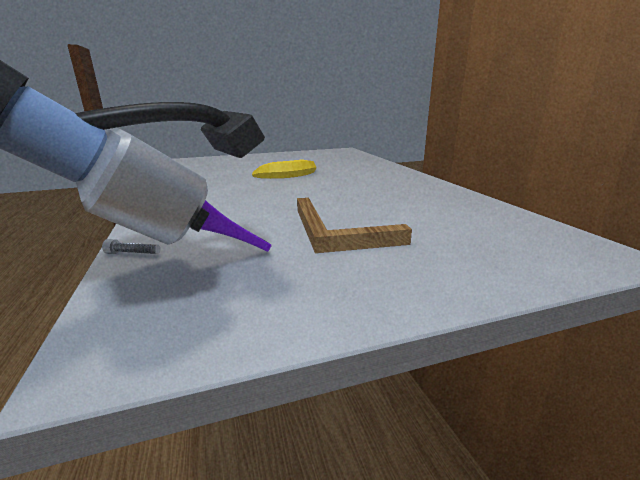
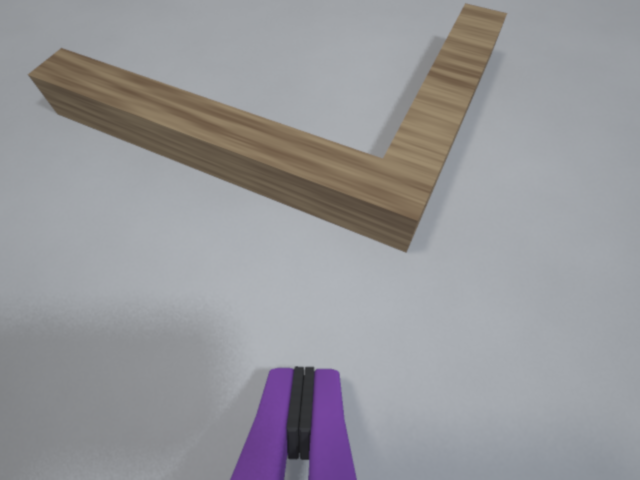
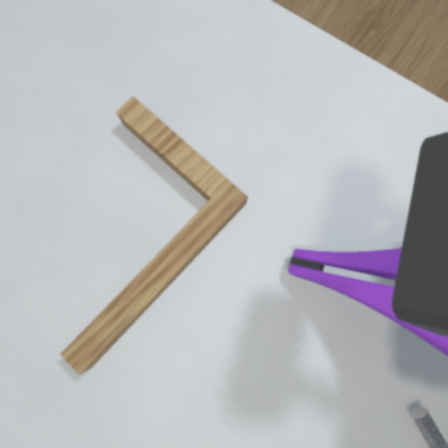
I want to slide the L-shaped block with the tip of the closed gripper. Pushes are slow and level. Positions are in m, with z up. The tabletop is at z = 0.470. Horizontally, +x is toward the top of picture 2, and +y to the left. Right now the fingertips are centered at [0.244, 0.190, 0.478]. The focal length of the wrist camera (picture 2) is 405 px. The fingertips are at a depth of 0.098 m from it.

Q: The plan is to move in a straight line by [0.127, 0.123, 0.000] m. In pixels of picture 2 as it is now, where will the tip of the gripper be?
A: [6, 55]

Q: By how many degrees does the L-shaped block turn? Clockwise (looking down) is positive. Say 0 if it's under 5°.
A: 0
